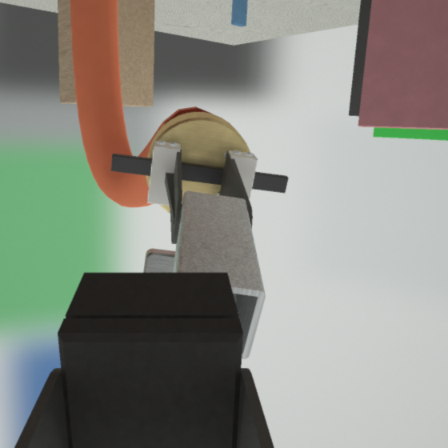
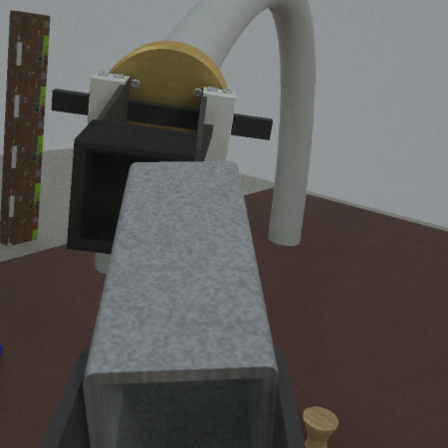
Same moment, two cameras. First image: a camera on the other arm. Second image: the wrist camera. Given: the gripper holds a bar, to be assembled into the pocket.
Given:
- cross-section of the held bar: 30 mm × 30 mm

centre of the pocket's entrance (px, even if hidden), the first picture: [156, 333]
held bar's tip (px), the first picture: [213, 321]
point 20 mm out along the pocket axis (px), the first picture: [159, 297]
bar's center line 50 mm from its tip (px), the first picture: [211, 245]
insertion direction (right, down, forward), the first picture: [0.00, 0.31, -0.95]
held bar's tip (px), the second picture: [184, 208]
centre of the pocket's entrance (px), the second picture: [129, 203]
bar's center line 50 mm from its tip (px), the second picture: [183, 338]
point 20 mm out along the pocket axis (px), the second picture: [118, 230]
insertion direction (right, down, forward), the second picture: [-0.03, -0.28, 0.96]
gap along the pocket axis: 2.08 cm
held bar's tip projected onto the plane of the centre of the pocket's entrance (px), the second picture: [188, 183]
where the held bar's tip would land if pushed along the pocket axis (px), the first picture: [219, 362]
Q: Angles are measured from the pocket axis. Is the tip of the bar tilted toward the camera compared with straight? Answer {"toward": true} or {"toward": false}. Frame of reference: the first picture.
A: {"toward": false}
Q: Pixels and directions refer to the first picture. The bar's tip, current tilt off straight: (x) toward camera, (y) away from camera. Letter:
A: y
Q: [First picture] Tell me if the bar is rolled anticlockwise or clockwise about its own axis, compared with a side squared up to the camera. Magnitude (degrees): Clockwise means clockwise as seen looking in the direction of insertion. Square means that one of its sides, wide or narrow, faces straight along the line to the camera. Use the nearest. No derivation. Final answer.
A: anticlockwise, 11 degrees
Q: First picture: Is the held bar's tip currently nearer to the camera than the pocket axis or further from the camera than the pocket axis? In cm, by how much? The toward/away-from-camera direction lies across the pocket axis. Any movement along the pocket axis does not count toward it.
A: further, 1.07 cm
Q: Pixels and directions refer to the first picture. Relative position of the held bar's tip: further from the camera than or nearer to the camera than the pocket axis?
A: further
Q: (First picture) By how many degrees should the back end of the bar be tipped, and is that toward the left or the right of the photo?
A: 4°, toward the left.
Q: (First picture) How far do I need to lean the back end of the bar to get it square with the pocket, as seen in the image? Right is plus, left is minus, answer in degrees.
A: -4°
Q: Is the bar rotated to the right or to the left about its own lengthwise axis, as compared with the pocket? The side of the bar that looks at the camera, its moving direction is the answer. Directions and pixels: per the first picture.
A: right
